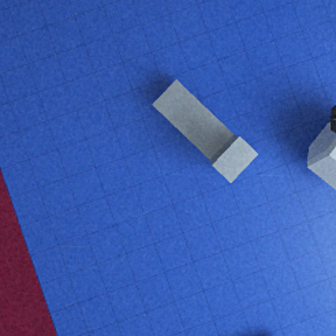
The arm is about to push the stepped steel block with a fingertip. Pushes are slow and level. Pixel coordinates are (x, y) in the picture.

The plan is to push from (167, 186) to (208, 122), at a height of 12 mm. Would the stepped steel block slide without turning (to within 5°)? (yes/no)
no
